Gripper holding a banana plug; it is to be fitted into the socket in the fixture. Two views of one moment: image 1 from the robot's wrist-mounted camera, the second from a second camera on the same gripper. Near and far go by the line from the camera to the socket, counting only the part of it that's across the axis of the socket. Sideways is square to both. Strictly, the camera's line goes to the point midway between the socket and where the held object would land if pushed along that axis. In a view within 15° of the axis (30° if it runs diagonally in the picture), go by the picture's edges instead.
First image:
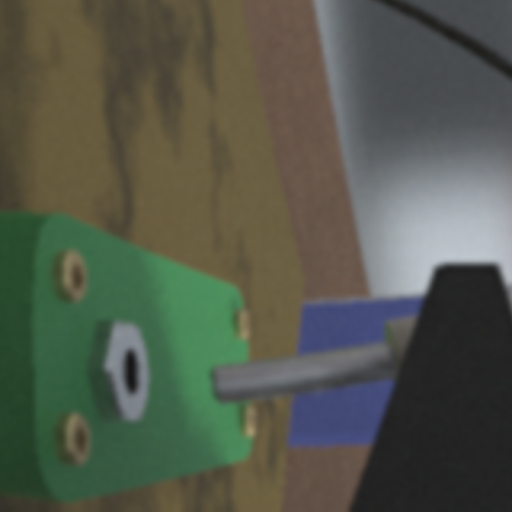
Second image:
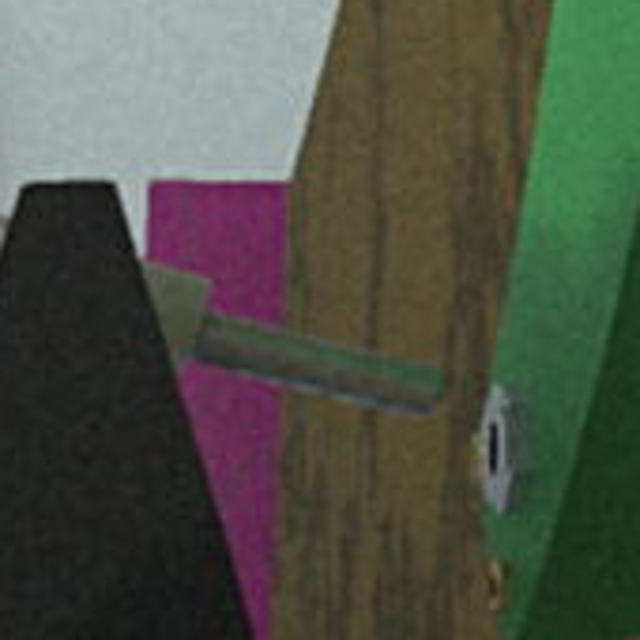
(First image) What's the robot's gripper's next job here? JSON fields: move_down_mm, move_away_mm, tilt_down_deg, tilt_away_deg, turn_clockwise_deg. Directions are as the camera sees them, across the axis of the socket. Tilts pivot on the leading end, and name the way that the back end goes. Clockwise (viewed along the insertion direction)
{"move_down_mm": -1.2, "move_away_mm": -8.1, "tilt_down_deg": 7, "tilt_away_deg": -15, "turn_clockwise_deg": 0}
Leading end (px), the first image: [211, 385]
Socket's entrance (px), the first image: [131, 371]
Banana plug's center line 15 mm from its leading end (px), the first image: [364, 364]
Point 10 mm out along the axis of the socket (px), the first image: [238, 373]
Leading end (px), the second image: [438, 394]
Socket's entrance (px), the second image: [493, 448]
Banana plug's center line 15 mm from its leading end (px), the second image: [233, 344]
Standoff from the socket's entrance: 5.2 mm
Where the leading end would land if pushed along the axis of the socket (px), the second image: [511, 390]
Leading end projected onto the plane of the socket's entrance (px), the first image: [160, 384]
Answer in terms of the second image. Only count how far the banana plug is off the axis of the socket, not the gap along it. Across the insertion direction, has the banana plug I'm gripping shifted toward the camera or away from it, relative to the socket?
It has shifted toward the camera.
